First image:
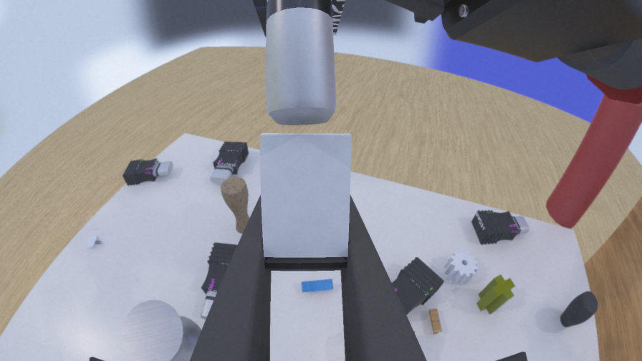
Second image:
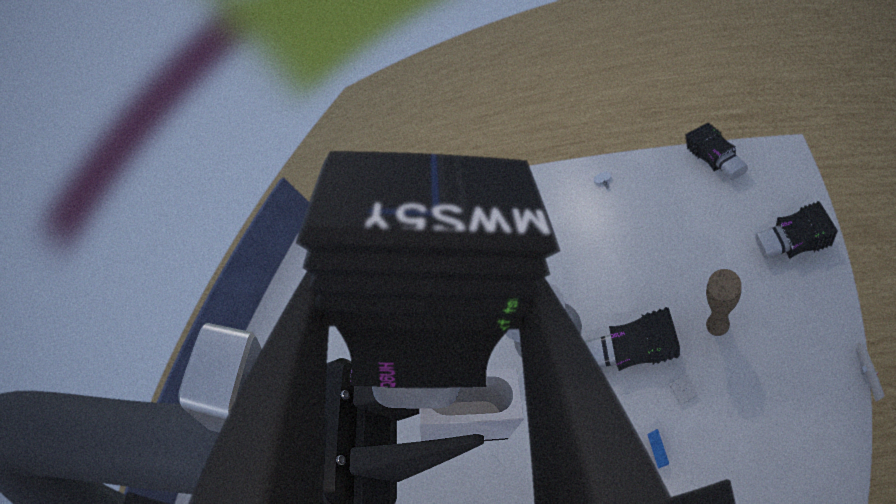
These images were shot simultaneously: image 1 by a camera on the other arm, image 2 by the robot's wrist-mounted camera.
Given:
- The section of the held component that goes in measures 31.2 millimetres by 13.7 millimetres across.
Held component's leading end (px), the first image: (302, 118)
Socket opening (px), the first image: (305, 134)
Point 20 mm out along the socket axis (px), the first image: (306, 69)
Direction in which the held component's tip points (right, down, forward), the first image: [0.03, 0.99, 0.10]
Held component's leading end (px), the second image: (415, 392)
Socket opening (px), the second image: (470, 395)
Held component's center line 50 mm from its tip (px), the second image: (420, 316)
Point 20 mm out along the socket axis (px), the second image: (476, 375)
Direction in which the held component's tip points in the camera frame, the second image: [-0.10, 0.69, 0.71]
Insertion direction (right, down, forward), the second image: [-0.04, 0.66, 0.75]
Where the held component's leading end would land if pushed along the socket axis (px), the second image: (415, 395)
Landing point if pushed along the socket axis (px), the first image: (301, 132)
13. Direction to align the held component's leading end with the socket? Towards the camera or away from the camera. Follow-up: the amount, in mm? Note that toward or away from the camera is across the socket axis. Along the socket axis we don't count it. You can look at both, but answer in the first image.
Away, 21 mm
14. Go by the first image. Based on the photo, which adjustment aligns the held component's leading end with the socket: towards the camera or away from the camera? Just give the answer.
Away
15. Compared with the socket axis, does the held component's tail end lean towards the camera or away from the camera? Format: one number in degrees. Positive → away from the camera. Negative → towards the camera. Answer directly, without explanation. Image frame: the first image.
3
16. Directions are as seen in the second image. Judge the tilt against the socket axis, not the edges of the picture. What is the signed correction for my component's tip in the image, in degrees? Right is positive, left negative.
3°
